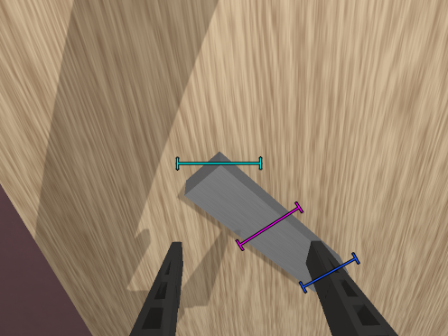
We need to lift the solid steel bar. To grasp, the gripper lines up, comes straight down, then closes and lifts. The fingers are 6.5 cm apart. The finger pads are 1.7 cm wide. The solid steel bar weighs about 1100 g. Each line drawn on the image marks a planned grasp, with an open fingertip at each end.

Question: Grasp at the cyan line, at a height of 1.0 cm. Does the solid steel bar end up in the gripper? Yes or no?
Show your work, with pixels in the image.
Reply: Open fingertips: [177, 163] and [260, 163]
Way in: clear.
The fingers overlap it by 1.0 cm from their tips.
They meet a corner or a slope.
That's too steep for friction to hold.
Answer: No
